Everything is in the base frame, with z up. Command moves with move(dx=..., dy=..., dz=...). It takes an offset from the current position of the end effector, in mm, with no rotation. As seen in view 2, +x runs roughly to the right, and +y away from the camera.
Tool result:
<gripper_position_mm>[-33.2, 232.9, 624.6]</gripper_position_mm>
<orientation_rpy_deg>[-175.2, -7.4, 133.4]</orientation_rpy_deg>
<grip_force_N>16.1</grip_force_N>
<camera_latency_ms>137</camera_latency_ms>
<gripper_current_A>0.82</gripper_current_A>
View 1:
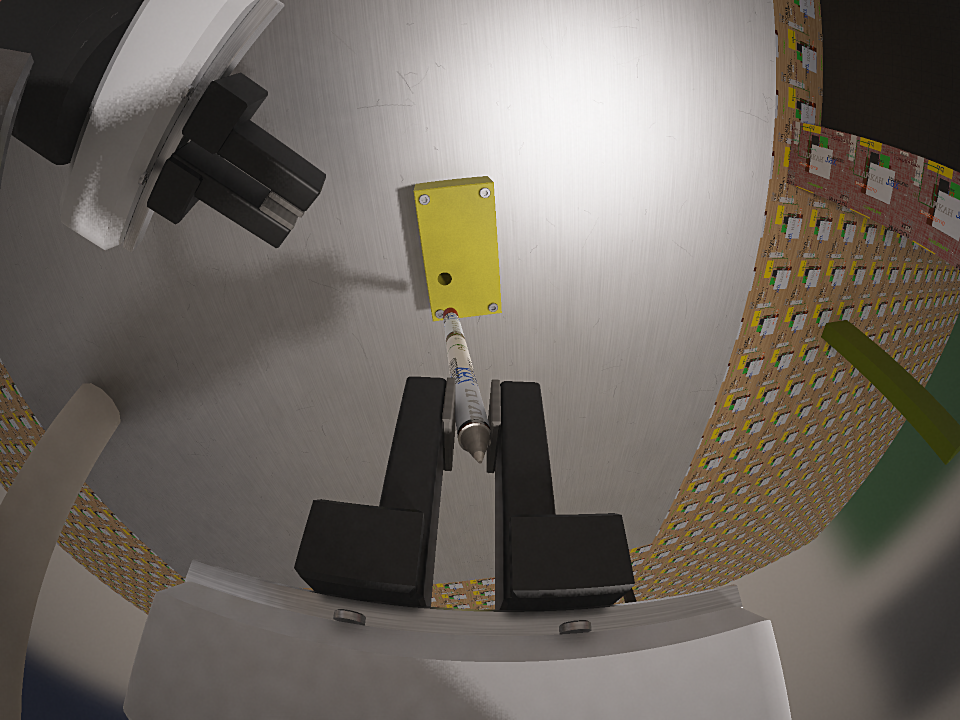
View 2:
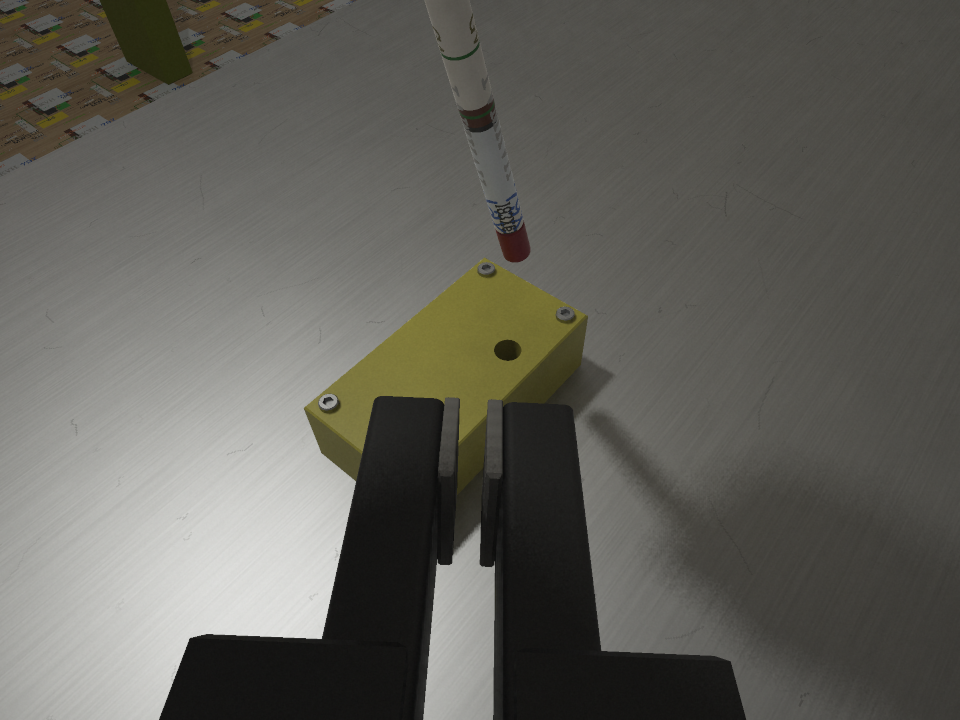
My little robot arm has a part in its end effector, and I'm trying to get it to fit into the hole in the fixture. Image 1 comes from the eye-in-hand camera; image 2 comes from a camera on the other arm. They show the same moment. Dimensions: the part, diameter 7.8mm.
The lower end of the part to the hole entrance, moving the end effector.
move(dx=-2.4, dy=-4.6, dz=-36.7)
